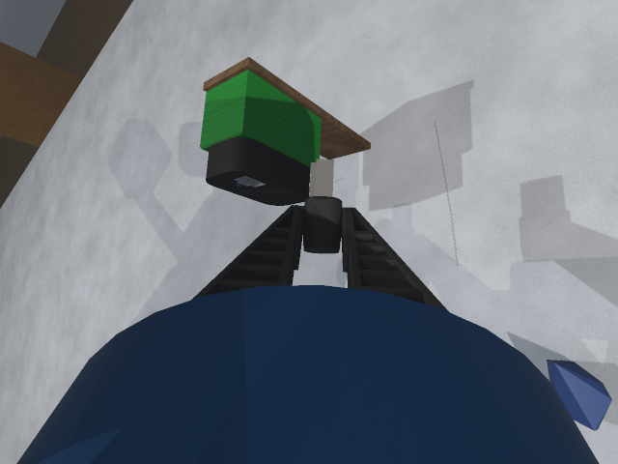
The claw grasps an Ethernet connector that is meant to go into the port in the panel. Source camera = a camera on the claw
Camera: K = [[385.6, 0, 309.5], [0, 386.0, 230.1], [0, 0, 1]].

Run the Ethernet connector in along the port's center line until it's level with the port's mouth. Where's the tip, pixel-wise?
[325, 160]
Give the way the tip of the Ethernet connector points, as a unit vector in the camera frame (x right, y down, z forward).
[0.05, -0.98, 0.21]
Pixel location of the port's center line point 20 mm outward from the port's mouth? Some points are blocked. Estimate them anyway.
[247, 223]
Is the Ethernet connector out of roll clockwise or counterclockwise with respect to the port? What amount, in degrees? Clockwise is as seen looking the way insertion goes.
clockwise, 38°
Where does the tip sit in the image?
[325, 164]
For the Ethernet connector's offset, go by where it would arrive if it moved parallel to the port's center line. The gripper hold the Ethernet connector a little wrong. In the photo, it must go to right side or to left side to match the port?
Left side
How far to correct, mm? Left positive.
31.1 mm
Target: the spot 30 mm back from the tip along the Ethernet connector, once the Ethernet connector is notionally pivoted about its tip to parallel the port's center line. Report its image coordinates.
[321, 240]
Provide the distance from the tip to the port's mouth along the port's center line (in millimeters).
1.9 mm
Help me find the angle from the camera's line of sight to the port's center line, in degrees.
71°
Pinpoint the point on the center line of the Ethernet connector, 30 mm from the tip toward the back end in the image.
[321, 240]
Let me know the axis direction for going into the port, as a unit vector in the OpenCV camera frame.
[0.05, -0.98, 0.21]
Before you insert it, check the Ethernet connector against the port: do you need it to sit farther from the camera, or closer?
Farther
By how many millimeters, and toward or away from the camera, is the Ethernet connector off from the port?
32.5 mm toward the camera.
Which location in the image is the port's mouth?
[250, 181]
